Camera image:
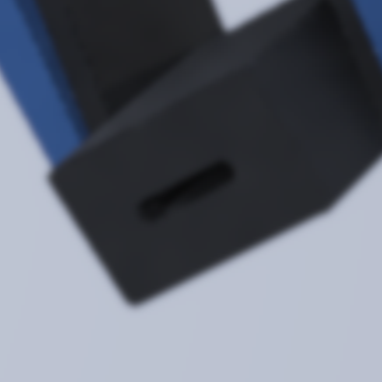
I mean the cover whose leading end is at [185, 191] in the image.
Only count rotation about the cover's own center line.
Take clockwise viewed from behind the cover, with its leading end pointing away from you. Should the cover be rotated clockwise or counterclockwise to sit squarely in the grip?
counterclockwise
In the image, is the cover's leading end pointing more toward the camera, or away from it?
toward
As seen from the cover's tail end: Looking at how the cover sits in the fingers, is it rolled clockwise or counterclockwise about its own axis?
clockwise
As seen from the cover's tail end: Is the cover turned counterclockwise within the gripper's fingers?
no
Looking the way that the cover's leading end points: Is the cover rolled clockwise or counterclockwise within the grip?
clockwise
